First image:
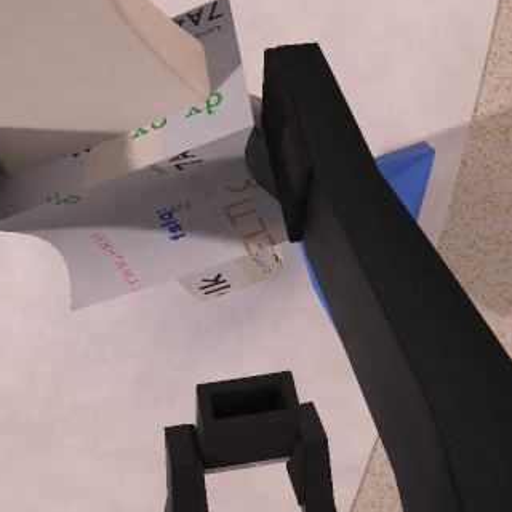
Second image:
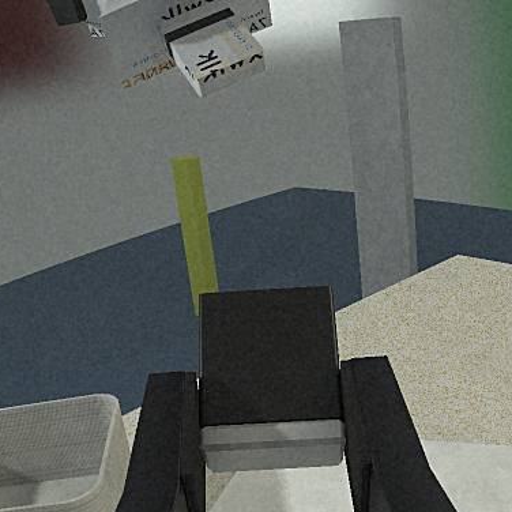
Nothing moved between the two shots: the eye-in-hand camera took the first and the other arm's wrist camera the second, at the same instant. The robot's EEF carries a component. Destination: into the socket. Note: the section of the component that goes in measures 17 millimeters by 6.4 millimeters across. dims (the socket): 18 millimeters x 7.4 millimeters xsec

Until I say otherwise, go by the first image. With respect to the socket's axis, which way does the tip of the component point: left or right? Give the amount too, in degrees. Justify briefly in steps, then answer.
Tip at (239, 273)
50 mm back along its center line: (101, 111)
If it were straight, that would be at (252, 67)
The difference has a component of 146.7 px left
At about 7.23 px/mm, that's 146.7 / 7.23 = 20.3 mm
Its rear end leans asin(20.3 / 50) = 24° that way, so its tip points right
=> right, 24 deg
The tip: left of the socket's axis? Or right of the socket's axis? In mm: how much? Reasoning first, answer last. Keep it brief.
Tip at (239, 273), socket at (248, 401)
Gap along the axis ≈ 60.3 mm
Pushed straight in, it lands at (228, 414)
Its miss has a component of 18.3 px left
Scale that way ≈ 4.21 px/mm
Offset = 18.3 / 4.21 = 4.3 mm
=> left, 4.3 mm
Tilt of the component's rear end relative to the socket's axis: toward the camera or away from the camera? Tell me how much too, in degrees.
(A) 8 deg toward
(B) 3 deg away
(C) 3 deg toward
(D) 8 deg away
A
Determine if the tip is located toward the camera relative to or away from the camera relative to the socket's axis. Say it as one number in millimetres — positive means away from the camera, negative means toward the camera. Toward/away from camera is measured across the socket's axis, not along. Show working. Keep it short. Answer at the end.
The first image: tip at (239, 273), socket at (248, 401)
The second image: tip at (232, 74), socket at (266, 307)
Let g be the gap along the axis, d the offset away from the first image's camera, and s the offset to the right in the first image
s ≈ -4.3 mm
In the first image it looks 22.6 mm out along the axis: 0.44 g + 0.9 d + 0.02 s = 22.6
In the second image it looks 53.6 mm out along the axis: 0.87 g - 0.48 d + 0.14 s = 53.6
Solving: g = 60.0 mm, d = -4.1 mm
=> -4.1
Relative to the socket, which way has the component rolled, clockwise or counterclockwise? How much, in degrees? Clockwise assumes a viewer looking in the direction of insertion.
clockwise, 4 deg
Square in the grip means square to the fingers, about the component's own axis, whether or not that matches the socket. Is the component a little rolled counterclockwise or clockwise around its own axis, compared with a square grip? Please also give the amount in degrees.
clockwise, 1 deg
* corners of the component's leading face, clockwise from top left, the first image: (197, 272), (278, 245), (284, 273), (200, 301)
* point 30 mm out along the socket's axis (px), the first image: (256, 339)
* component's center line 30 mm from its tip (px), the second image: (181, 7)
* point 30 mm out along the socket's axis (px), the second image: (261, 181)
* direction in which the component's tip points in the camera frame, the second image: [0.47, 0.82, -0.33]
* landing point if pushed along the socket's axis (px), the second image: (236, 301)
